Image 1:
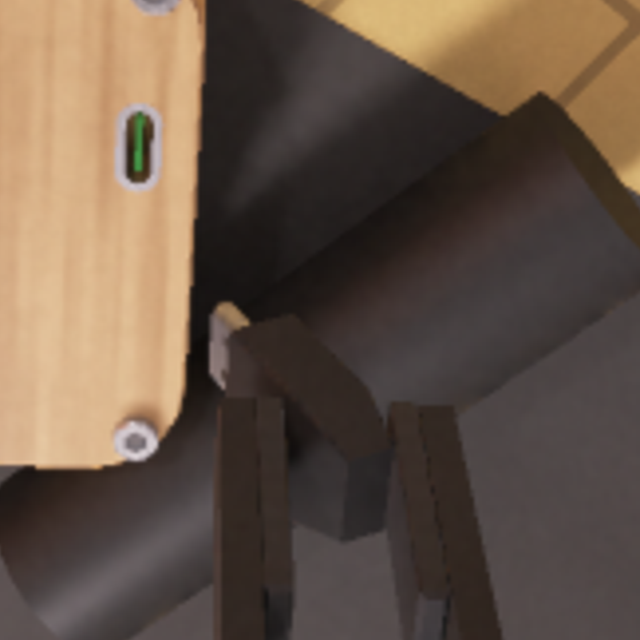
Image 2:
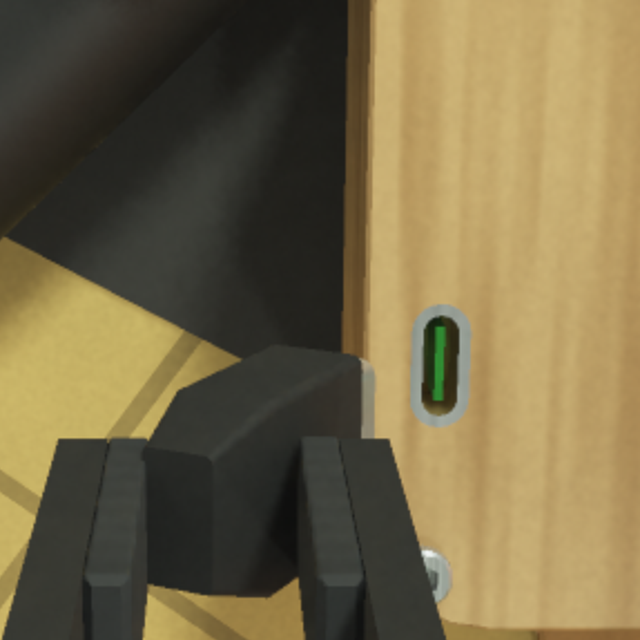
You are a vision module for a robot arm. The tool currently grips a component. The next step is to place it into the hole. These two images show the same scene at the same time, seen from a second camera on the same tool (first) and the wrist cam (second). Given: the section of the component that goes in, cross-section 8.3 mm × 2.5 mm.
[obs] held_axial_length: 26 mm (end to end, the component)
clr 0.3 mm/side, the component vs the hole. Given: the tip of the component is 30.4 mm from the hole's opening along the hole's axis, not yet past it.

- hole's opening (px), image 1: [138, 147]
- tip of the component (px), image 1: [220, 338]
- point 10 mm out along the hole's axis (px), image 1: [135, 191]
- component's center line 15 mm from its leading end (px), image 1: [300, 423]
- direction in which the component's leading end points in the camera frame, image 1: [-0.49, -0.38, 0.79]
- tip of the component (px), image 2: [359, 414]
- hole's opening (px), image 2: [440, 366]
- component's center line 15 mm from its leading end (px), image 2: [263, 471]
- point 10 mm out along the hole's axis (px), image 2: [453, 397]
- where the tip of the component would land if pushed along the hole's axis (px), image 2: [336, 316]
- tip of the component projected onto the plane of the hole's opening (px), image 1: [218, 186]

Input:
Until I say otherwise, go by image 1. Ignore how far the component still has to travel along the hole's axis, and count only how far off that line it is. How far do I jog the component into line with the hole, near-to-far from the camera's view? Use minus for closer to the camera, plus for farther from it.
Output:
-4.5 mm

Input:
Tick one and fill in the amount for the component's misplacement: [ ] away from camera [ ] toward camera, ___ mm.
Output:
Away from camera, 4.5 mm

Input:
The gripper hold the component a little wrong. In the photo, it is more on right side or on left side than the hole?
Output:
Right side

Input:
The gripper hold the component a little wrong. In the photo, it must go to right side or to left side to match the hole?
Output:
Left side

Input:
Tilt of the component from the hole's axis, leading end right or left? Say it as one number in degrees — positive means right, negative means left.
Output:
-28

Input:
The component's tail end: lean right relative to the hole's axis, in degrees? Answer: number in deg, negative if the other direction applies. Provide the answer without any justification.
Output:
28

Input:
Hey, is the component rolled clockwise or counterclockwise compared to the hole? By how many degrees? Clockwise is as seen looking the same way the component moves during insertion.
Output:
0°
